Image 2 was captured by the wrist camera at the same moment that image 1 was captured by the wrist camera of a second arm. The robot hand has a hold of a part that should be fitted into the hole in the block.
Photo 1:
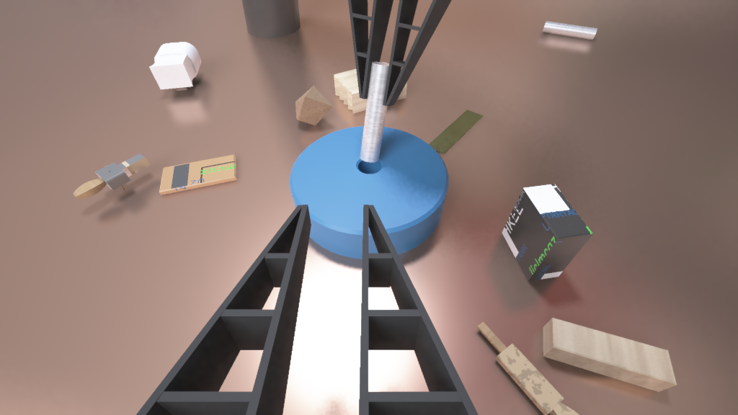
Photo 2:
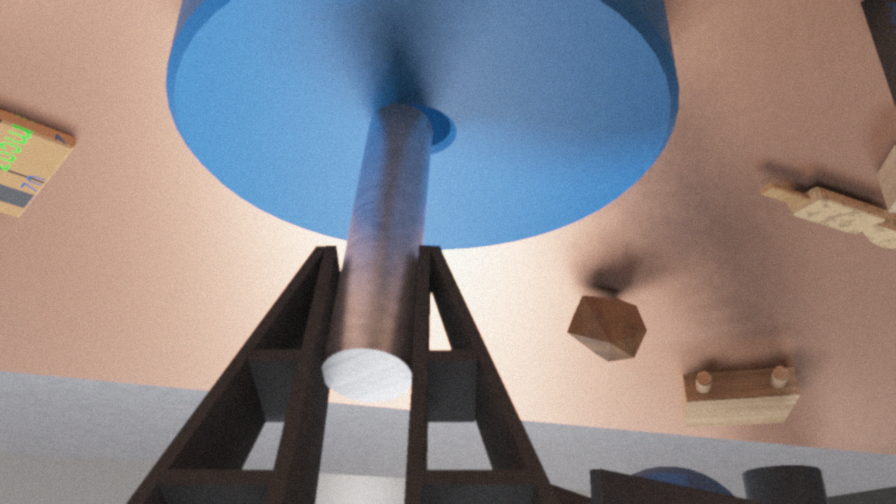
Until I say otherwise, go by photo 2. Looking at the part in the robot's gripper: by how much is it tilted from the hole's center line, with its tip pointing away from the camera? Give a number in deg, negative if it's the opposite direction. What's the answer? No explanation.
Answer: 19
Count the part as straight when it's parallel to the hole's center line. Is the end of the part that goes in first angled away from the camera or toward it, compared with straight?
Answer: away
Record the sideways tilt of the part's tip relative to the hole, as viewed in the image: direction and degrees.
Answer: Right, 3°
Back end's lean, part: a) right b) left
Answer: b
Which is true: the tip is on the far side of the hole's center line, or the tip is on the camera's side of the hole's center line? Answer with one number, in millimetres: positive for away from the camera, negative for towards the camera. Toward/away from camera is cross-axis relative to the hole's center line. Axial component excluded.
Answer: -3.1
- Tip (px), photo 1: (369, 158)
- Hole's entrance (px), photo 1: (369, 164)
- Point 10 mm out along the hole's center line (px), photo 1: (369, 152)
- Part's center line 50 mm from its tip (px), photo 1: (380, 79)
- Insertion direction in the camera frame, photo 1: [0.01, 0.67, 0.75]
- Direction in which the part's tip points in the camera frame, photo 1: [-0.13, 0.85, 0.51]
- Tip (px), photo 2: (400, 131)
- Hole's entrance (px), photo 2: (412, 131)
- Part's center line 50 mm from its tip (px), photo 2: (373, 328)
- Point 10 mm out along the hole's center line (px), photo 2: (411, 173)
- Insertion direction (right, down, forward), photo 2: [0.01, -0.90, 0.44]
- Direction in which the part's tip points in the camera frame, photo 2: [0.03, -0.70, 0.71]
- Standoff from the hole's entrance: 2.2 mm
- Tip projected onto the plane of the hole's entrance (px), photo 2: (401, 122)
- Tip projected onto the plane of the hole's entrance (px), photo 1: (369, 161)
